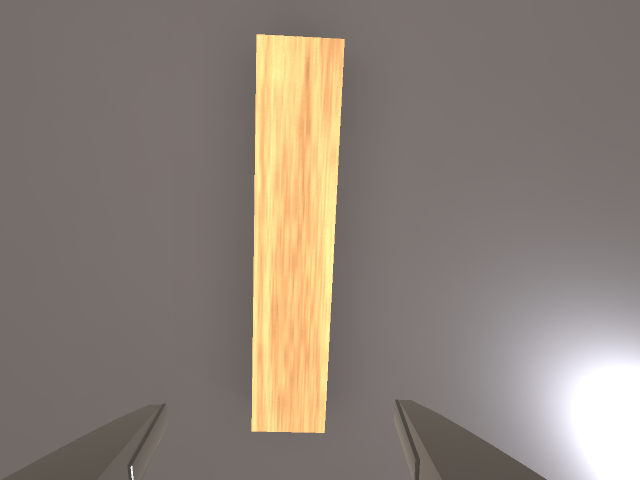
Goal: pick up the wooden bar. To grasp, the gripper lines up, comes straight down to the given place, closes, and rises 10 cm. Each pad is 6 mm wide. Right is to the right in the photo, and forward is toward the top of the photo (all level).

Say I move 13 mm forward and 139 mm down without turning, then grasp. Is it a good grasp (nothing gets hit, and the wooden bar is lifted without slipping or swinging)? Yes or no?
Yes

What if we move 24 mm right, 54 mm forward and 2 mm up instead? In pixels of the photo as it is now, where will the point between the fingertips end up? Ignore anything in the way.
(376, 208)

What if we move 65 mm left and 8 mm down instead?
(48, 398)

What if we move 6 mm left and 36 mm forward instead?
(255, 280)

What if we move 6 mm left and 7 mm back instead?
(258, 435)

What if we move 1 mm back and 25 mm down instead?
(286, 368)

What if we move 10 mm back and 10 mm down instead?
(284, 422)

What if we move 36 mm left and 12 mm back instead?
(149, 453)

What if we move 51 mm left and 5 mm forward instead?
(84, 398)
